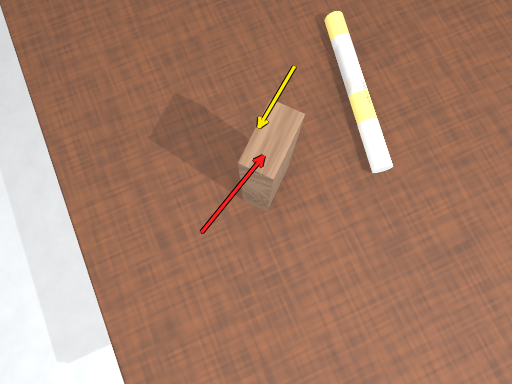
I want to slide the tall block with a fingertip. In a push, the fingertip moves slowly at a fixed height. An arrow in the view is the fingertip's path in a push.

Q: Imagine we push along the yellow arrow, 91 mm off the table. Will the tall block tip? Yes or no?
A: Yes
